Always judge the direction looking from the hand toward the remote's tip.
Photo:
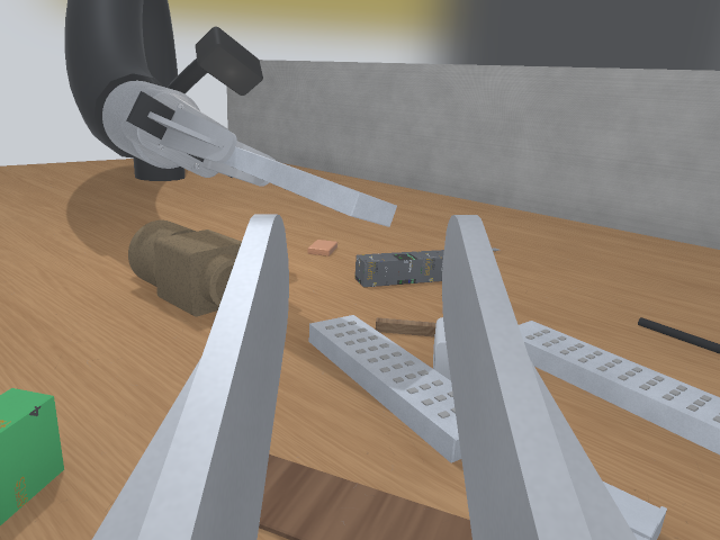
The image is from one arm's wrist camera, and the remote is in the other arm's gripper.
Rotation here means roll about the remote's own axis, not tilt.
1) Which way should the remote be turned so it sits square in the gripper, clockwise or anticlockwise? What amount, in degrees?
anticlockwise, 11 degrees
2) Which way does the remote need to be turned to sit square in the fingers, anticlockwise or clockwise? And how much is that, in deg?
anticlockwise, 11 degrees
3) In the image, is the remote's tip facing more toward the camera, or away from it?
toward
